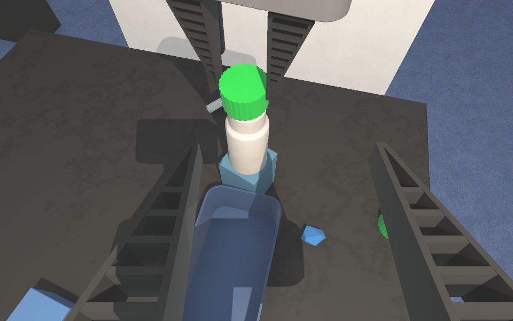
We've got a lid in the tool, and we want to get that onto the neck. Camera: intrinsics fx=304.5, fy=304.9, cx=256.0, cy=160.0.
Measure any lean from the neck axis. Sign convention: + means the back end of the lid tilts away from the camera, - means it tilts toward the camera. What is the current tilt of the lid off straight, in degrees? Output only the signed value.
-4
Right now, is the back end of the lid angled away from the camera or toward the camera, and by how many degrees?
Toward the camera, 4 degrees
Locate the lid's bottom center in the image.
(245, 101)
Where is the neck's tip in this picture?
(246, 106)
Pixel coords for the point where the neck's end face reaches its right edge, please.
(265, 106)
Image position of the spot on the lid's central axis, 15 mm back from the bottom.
(244, 91)
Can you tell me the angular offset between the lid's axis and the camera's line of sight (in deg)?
37
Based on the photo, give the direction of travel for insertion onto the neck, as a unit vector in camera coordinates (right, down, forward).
[-0.01, 0.51, 0.86]
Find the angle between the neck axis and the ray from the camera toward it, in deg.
40
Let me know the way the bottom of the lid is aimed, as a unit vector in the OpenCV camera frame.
[0.02, 0.44, 0.90]
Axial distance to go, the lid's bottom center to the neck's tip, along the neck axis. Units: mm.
10 mm
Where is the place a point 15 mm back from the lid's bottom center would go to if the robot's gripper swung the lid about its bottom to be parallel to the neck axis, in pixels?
(245, 90)
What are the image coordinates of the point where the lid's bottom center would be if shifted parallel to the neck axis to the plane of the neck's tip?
(245, 107)
